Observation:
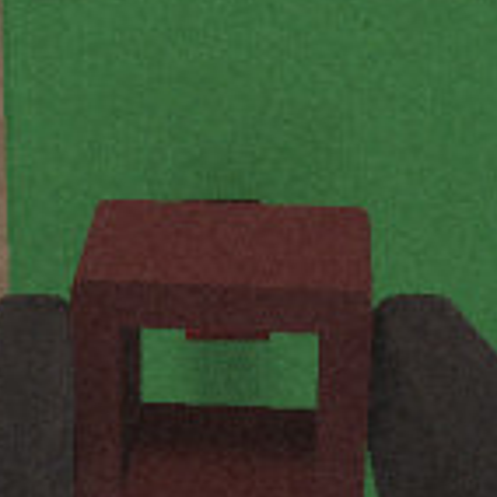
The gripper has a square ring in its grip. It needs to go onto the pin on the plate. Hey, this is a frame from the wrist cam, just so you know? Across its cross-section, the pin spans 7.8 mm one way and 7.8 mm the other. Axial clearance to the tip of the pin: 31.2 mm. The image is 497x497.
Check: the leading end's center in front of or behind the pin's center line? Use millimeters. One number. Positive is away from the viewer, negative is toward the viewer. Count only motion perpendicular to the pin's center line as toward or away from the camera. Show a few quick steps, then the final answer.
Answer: Leading end at [230, 325], pin at [228, 308]
Gap along the axis ≈ 31.2 mm
Pushed straight on, it lands at [215, 195]
Its miss has a component of 114.0 px toward the viewer
Scale that way ≈ 10.18 px/mm
Offset = 114.0 / 10.18 = 11.2 mm
Final answer: -11.2
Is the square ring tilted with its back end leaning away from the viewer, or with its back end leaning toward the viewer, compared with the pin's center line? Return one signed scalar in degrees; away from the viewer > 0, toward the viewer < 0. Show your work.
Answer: Leading end at [230, 325]
10 mm back along its center line: [223, 385]
If it were straight, that would be at [235, 379]
The difference has a component of 4.6 px away from the viewer
At about 12.83 px/mm, that's 4.6 / 12.83 = 0.4 mm
Its back end leans asin(0.4 / 10) = 2° that way, so its leading end points toward the viewer
Final answer: 2
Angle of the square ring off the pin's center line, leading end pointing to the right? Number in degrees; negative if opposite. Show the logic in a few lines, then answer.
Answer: Leading end at [230, 325]
10 mm back along its center line: [223, 385]
If it were straight, that would be at [235, 379]
The difference has a component of 13.5 px to the left
At about 14.04 px/mm, that's 13.5 / 14.04 = 1.0 mm
Its back end leans asin(1.0 / 10) = 6° that way, so its leading end points to the right
Final answer: 6
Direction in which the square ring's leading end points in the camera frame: [0.09, -0.40, 0.91]
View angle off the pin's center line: 22 deg
